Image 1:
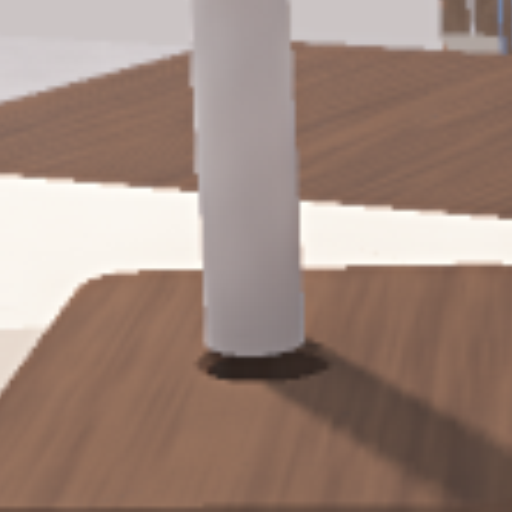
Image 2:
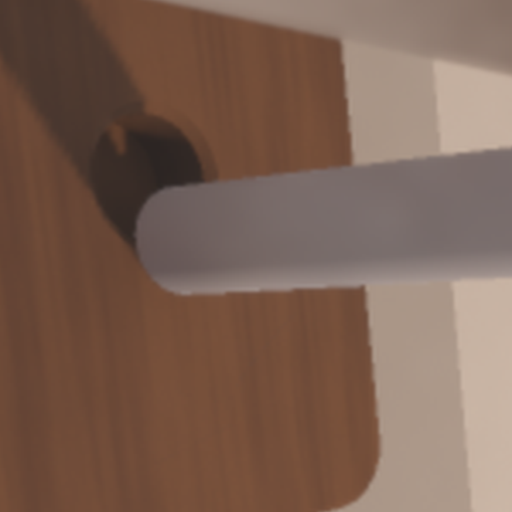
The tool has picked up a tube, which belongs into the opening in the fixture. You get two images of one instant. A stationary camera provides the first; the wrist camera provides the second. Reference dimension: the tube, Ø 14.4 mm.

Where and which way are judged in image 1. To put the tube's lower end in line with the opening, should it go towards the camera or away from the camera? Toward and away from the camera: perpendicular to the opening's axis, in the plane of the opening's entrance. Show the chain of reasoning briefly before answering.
Image 1: tip at [255, 340], opening at [267, 359]
Image 2: tip at [182, 240], opening at [156, 178]
Let g be the gap along the axis, d the offset away from image 1's camera, and s the offset to the right in image 1
s ≈ -1.5 mm
In image 1 it looks 2.9 mm out along the axis: 0.95 g + 0.3 d = 2.9
In image 2 it looks 8.6 mm across the axis (down is positive): 1.0 d + 0.06 s = 8.6
Solving: g = 0.3 mm, d = 8.7 mm
So: Towards
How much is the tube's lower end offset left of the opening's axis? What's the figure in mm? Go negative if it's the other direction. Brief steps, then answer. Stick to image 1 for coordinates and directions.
Tip at [255, 340], opening at [267, 359]
Gap along the axis ≈ 0.3 mm
Pushed straight in, it lands at [255, 342]
Its miss has a component of 10.5 px left
Scale that way ≈ 7.02 px/mm
Offset = 10.5 / 7.02 = 1.5 mm
So: 1.5
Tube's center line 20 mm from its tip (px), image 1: [249, 206]
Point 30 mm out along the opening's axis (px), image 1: [254, 152]
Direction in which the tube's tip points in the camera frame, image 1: [0.05, 0.99, 0.11]
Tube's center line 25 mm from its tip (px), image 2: [307, 230]
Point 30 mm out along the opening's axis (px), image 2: [312, 161]
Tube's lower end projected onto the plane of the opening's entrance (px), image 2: [181, 240]
